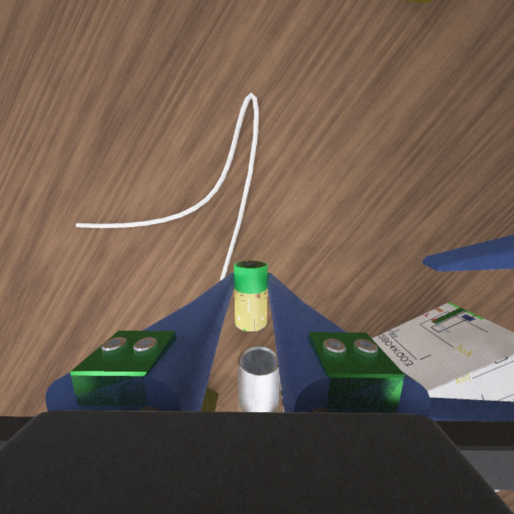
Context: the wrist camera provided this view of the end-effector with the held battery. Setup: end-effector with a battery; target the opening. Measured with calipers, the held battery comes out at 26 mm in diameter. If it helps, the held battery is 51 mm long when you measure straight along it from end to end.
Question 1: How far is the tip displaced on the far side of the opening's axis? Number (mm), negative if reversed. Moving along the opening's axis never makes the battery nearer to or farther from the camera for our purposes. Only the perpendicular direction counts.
10.1

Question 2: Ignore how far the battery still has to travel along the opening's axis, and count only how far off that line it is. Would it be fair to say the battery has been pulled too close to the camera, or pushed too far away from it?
pushed

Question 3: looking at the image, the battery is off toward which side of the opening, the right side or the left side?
the left side

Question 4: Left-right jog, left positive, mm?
-6.8 mm
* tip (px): [250, 322]
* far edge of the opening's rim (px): [258, 347]
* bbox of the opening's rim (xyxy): [241, 347, 276, 372]
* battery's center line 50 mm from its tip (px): [250, 264]
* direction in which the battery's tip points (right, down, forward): [0.00, 0.97, 0.22]
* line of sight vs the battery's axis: 60°

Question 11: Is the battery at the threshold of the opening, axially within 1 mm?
no
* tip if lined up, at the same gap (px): [259, 329]
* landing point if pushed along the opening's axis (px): [250, 350]
